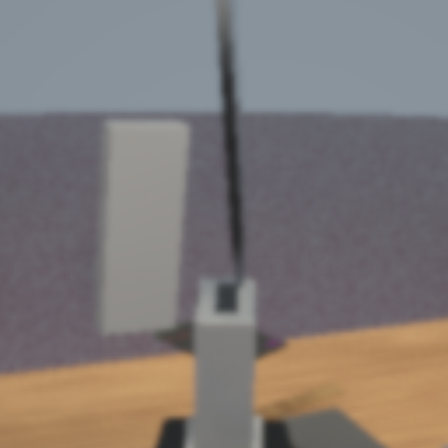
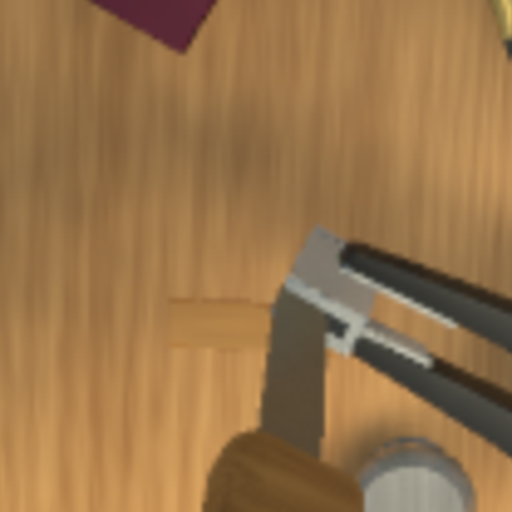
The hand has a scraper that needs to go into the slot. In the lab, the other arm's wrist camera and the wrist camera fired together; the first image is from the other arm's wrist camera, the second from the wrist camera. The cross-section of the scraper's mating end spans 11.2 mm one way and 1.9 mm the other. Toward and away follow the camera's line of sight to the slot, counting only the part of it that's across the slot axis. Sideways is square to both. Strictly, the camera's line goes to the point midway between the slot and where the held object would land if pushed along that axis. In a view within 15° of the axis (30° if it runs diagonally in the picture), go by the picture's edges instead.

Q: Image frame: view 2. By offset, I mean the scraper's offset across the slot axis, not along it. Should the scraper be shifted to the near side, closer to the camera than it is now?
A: No
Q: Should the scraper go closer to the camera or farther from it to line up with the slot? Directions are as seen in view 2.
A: Farther
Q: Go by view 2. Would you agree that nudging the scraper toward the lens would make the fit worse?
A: Yes
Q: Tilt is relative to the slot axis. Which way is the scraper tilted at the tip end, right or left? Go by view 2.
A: Left
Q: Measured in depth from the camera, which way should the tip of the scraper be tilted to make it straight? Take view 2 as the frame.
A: Away from the camera
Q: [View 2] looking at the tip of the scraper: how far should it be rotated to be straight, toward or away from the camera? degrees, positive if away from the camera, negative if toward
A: +5.3°
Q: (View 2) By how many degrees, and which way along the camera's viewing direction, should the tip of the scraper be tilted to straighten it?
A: 5.3° away from the camera
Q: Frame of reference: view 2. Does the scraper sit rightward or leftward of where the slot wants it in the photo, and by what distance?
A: Leftward, 4.3 mm
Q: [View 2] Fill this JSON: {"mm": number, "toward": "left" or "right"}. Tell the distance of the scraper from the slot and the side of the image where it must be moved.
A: {"mm": 4.3, "toward": "right"}
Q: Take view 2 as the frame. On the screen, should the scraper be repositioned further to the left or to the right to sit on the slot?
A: It should be repositioned further to the right.
